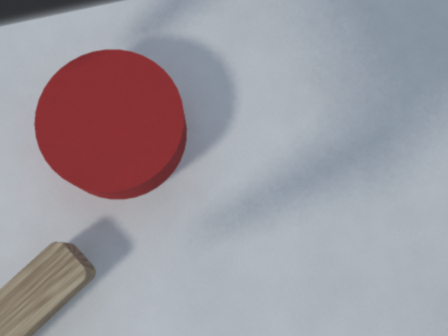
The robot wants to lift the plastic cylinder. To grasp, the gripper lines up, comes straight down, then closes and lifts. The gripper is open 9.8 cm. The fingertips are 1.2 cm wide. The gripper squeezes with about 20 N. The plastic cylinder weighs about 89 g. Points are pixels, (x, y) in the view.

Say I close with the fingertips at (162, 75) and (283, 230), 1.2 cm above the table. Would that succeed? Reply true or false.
false
